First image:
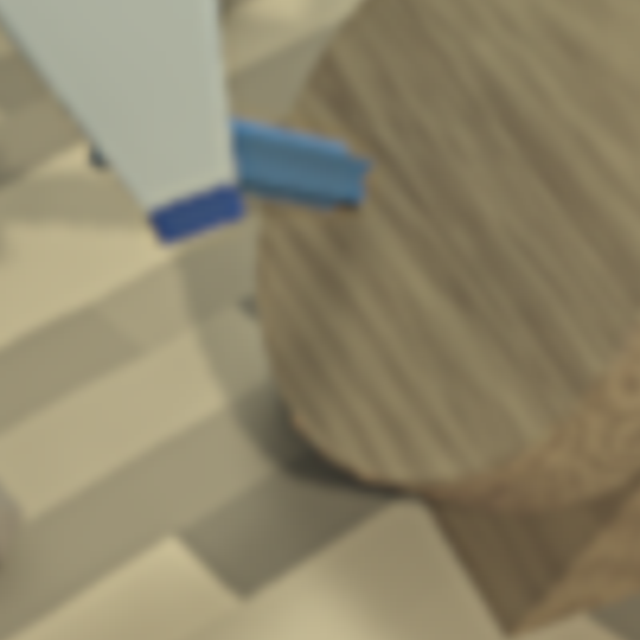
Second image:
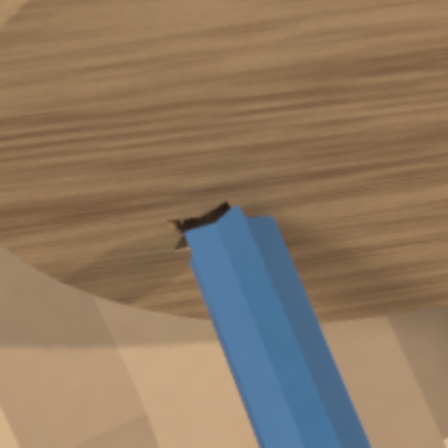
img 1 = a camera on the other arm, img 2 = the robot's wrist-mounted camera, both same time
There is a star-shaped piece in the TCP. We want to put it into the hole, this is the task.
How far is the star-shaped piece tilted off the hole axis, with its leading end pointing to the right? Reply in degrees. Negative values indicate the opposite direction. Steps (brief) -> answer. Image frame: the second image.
Leading end at (224, 231)
20 mm back along its center line: (292, 400)
If it were straight, that would be at (238, 416)
The difference has a component of 54.9 px to the right
At about 10.5 px/mm, that's 54.9 / 10.5 = 5.2 mm
Its back end leans asin(5.2 / 20) = 15° that way, so its leading end points to the left
=> -15

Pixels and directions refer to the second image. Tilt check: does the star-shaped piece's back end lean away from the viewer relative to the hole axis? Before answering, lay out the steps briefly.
If it were straight, the star-shaped piece would be seen about 62° from end-on
It's seen about 61° from end-on
Its back end leans 62 - 61 = 1° toward the viewer, so its leading end points away from the viewer
=> No

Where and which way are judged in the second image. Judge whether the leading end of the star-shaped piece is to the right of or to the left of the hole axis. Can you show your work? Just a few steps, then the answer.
Leading end at (224, 231), hole at (214, 230)
Gap along the axis ≈ 1.4 mm
Pushed straight in, it lands at (223, 219)
Its miss has a component of 9.4 px to the right
Scale that way ≈ 9.64 px/mm
Offset = 9.4 / 9.64 = 1.0 mm
=> Right

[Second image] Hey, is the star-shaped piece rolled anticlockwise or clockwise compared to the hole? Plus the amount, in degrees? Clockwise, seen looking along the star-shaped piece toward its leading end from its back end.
3 degrees clockwise

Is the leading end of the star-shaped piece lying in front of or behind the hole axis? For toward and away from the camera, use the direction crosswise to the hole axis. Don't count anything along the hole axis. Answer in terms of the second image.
In front

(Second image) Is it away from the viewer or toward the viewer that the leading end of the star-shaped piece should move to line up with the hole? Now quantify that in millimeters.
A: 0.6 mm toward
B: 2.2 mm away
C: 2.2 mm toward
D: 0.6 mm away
B
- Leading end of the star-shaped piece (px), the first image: (347, 178)
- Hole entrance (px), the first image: (343, 187)
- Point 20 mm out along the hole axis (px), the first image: (239, 148)
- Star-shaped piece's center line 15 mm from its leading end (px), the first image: (284, 165)
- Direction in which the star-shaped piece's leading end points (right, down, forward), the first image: [0.57, 0.02, 0.82]
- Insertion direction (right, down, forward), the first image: [0.71, 0.19, 0.67]
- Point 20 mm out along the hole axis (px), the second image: (228, 413)
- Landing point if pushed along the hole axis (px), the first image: (354, 181)

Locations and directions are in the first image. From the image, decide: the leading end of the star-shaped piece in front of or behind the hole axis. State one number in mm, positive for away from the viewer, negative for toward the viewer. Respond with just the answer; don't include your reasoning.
-1.9

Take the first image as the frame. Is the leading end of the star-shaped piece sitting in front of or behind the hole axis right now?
In front
